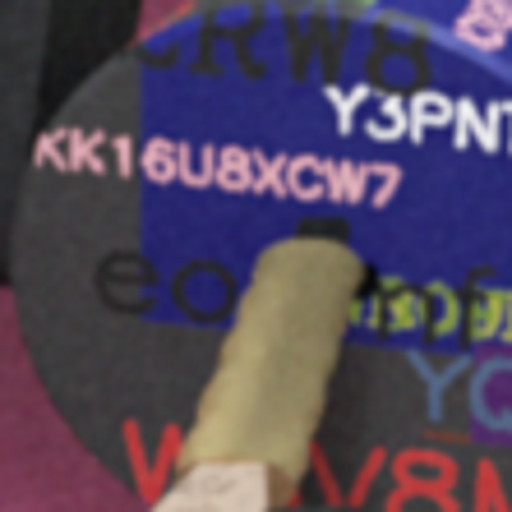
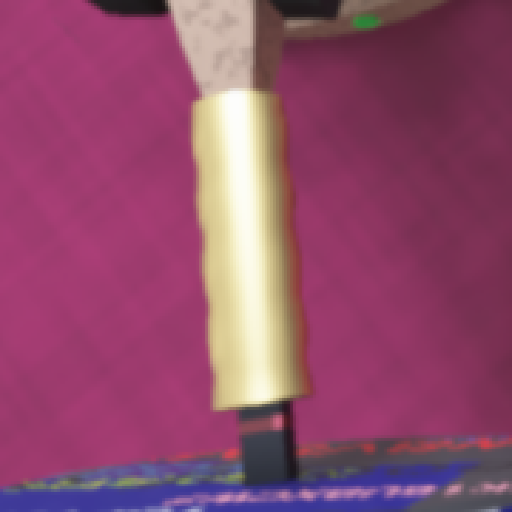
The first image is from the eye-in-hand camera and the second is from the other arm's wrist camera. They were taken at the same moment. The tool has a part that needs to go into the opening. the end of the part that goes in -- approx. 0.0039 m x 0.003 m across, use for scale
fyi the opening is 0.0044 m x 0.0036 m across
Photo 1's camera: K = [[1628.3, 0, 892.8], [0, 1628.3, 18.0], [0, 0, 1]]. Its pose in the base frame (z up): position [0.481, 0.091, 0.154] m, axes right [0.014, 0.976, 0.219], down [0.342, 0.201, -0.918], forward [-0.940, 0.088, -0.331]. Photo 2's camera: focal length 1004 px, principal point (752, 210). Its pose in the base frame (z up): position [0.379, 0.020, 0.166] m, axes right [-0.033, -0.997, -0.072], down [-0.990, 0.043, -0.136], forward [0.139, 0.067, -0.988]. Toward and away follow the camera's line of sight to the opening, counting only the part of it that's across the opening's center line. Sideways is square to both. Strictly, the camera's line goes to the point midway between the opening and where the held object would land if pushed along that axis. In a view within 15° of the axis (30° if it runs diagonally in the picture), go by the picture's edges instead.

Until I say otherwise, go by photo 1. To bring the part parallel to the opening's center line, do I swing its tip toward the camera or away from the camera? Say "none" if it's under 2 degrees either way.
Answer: none
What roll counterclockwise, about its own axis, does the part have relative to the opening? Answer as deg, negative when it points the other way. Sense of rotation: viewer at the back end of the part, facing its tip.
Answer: 3
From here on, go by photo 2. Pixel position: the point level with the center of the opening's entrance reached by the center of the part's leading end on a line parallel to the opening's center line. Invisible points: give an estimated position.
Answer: (271, 487)
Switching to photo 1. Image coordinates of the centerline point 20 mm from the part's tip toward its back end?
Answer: (270, 383)
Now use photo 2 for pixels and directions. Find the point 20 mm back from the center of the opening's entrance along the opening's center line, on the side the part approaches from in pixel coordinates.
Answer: (272, 232)
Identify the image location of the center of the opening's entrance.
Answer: (269, 479)
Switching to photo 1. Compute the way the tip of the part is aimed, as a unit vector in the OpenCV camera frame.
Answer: [-0.14, -0.38, 0.91]
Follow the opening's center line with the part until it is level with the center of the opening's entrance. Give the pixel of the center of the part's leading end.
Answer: (325, 226)
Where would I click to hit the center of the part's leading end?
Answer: (324, 228)
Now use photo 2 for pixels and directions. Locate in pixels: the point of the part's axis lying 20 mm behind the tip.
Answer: (249, 227)
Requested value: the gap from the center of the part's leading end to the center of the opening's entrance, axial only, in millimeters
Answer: 0.4
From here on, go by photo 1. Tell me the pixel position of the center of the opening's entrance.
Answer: (351, 277)
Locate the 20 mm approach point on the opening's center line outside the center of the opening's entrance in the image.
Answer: (260, 417)
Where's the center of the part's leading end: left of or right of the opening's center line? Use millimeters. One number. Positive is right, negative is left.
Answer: -3.7
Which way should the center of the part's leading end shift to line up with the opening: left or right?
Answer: Right
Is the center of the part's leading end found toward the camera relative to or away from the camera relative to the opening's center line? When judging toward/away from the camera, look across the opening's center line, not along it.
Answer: Toward
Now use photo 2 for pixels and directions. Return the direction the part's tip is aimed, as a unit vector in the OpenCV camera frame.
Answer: [0.17, 0.97, -0.16]
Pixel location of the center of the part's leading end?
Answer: (271, 482)
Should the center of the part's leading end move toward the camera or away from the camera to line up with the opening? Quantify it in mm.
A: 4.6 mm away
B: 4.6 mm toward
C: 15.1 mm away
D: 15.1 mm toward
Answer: A
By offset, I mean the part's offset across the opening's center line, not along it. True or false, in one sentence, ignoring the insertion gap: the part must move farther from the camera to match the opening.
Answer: True, it must move farther from the camera.
